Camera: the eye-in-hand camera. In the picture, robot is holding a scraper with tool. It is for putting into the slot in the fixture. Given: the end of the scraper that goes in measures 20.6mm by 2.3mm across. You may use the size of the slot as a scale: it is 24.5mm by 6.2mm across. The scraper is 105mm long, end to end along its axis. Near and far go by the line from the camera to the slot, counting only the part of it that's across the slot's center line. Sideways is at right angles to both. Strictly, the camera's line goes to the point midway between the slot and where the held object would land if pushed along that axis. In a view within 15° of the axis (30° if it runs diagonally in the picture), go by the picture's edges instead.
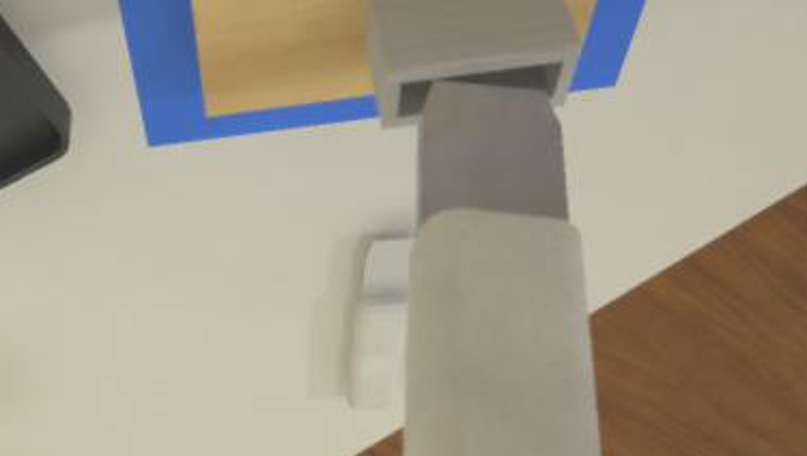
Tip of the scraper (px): [487, 88]
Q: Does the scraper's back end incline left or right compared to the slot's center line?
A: Left
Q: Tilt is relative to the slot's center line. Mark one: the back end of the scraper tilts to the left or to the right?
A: left
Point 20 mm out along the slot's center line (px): [503, 176]
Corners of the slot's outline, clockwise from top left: [400, 83], [564, 61], [553, 97], [397, 117]
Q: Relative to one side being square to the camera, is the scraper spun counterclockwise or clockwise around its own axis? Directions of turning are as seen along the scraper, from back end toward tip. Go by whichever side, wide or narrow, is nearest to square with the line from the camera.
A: Clockwise
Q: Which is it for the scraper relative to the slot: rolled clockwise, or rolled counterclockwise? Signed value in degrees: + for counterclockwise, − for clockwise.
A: -9
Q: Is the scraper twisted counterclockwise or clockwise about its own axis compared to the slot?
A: Clockwise
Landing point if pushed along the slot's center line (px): [484, 77]
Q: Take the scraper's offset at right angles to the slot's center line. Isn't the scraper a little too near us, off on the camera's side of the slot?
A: Yes
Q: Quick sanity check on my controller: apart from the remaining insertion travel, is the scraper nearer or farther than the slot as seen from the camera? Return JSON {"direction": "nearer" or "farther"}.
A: {"direction": "nearer"}
